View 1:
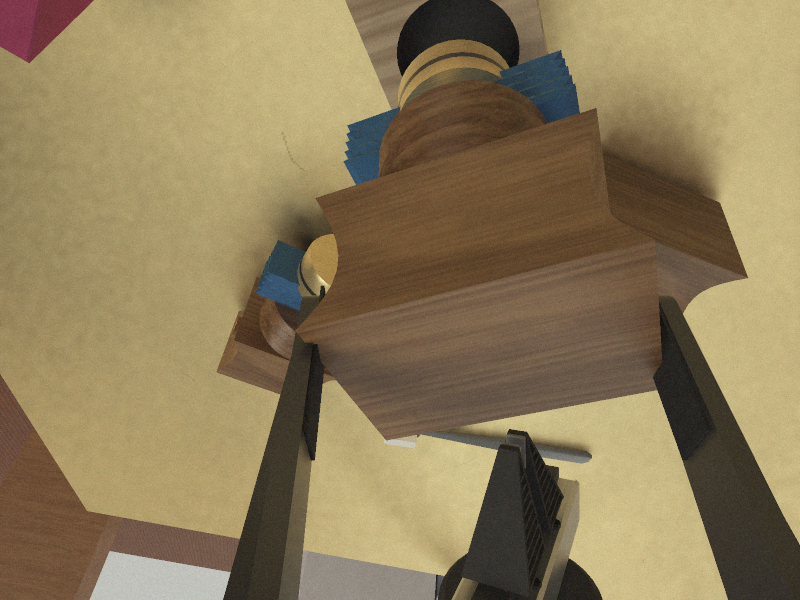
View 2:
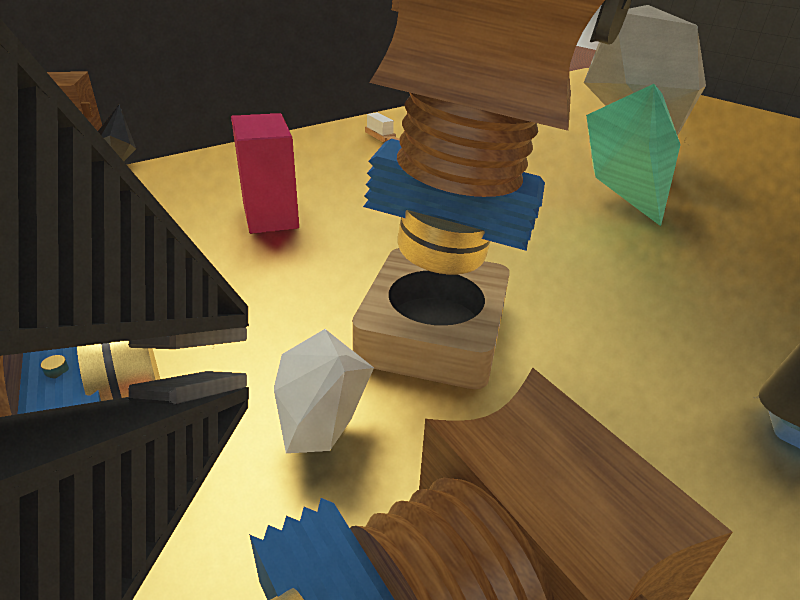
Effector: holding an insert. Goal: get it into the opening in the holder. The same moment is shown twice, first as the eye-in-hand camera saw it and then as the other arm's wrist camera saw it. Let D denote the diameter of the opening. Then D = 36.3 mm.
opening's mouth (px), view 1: [457, 56]
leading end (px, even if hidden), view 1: [455, 95]
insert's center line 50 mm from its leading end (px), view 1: [471, 211]
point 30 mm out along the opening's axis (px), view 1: [452, 112]
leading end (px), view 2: [441, 249]
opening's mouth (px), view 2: [436, 295]
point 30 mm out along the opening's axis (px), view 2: [443, 224]
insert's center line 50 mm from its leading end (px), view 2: [473, 108]
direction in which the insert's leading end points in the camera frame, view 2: [-0.16, 0.79, 0.60]
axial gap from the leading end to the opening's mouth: 20.3 mm
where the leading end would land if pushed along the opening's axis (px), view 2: [436, 297]
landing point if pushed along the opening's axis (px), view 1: [458, 58]
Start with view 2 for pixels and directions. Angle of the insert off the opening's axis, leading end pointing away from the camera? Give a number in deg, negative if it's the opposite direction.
1
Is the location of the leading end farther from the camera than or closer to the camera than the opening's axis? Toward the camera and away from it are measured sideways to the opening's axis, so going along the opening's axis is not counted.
closer
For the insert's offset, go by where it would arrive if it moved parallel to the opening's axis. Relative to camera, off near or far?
Near
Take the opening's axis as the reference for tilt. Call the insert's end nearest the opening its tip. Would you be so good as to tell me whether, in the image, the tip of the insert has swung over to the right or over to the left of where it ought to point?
It has swung 7° over to the left.
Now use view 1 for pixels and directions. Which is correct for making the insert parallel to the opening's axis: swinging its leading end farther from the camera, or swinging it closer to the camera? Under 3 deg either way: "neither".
neither
